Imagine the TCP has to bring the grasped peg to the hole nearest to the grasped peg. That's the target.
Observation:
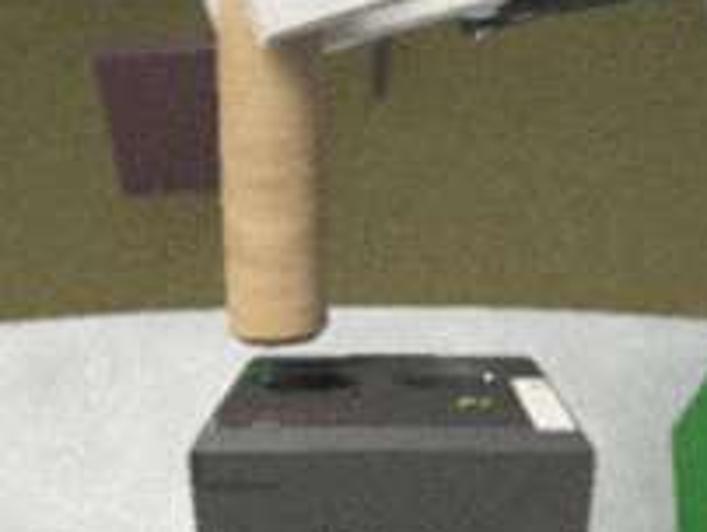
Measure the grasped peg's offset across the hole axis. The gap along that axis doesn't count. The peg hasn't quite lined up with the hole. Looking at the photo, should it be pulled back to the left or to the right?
It should be pulled back to the right.
